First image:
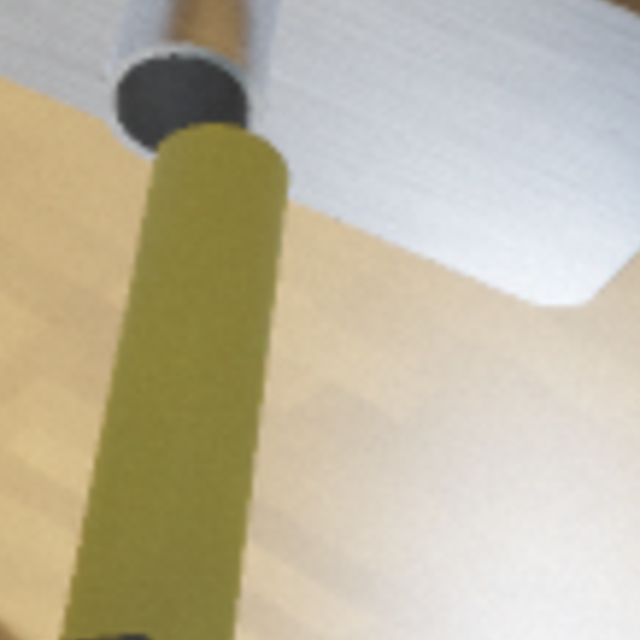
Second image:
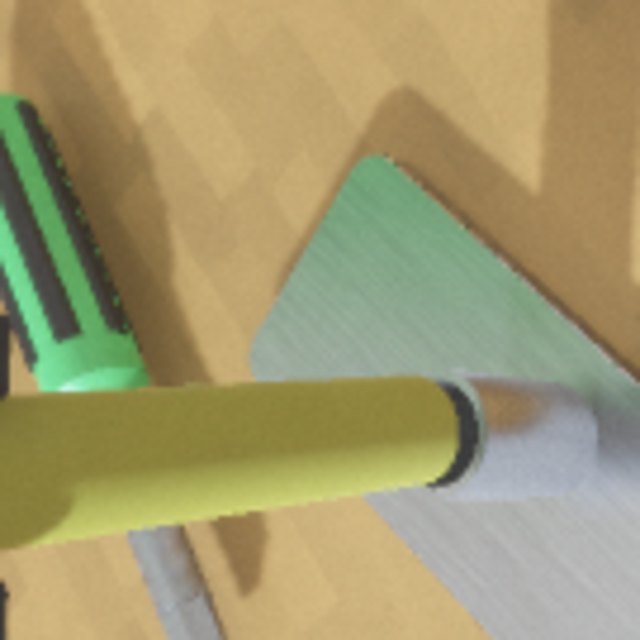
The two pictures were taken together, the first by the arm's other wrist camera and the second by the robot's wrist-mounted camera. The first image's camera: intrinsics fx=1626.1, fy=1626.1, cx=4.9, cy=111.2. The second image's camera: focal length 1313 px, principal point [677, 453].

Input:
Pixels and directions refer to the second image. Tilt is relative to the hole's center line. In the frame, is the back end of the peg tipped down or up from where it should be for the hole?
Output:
down
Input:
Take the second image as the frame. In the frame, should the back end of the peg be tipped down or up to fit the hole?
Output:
up
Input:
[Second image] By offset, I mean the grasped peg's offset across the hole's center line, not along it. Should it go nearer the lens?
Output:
No
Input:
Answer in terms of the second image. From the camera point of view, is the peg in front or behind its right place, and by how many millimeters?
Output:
In front, 5.2 mm
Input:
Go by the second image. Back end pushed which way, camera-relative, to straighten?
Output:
Toward the camera.
